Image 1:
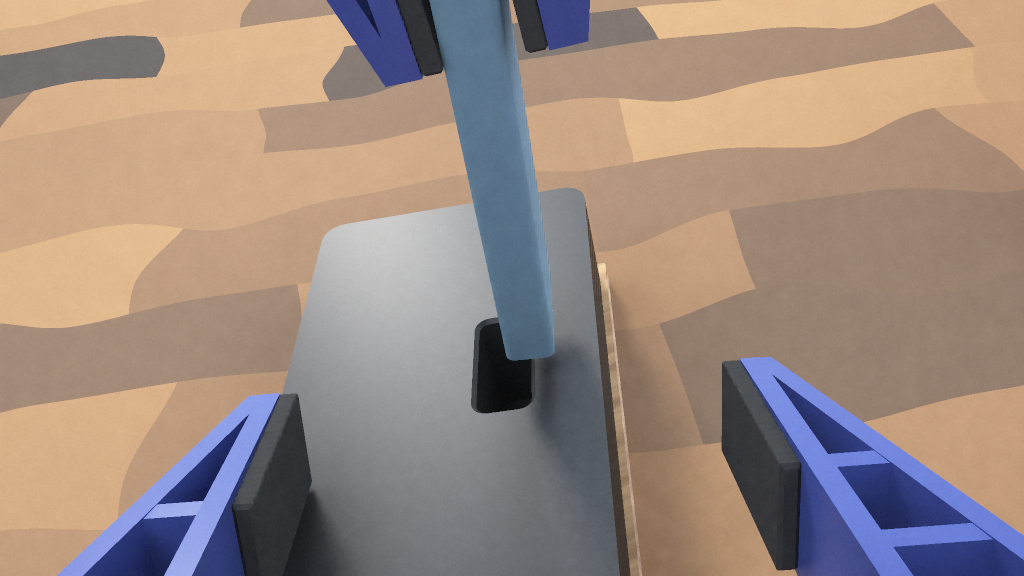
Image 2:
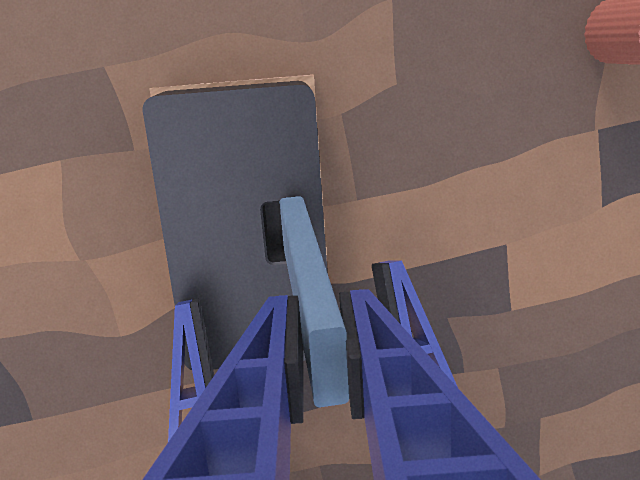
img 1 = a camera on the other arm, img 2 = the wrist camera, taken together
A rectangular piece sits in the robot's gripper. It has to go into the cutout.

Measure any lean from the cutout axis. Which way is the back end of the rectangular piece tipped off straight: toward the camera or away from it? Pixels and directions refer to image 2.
The back end is tipped away from the camera.
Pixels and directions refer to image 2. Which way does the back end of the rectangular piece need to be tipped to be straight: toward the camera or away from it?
The back end needs to be tipped toward the camera.
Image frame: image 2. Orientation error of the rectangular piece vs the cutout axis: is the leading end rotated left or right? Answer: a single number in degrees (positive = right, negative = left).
-4
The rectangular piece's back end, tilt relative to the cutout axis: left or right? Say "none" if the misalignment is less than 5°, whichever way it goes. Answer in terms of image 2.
none
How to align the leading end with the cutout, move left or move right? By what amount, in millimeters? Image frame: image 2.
4.8 mm left
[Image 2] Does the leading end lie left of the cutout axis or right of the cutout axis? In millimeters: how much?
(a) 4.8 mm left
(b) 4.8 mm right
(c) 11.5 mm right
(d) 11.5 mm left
b
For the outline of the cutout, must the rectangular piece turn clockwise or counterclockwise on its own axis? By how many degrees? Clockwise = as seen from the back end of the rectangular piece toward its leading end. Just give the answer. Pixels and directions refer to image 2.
0°
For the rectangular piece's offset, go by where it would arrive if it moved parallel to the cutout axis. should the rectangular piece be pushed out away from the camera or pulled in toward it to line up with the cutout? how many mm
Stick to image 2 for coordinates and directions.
pushed out away from the camera, 4.0 mm
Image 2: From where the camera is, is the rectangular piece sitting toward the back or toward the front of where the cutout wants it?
front
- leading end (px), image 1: (529, 312)
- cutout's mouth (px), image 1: (503, 361)
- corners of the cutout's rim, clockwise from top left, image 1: (479, 322), (529, 315), (531, 404), (474, 411)
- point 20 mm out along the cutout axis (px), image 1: (474, 257)
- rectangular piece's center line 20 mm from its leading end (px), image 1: (510, 212)
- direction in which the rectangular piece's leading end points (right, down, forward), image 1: [0.14, 0.69, 0.71]
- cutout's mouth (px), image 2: (278, 233)
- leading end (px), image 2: (293, 225)
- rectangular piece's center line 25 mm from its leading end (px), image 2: (303, 263)
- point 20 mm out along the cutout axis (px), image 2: (278, 255)
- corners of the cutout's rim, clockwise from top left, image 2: (261, 204), (288, 201), (294, 261), (268, 263)
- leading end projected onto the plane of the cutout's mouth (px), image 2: (293, 220)
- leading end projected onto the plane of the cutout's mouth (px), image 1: (536, 339)
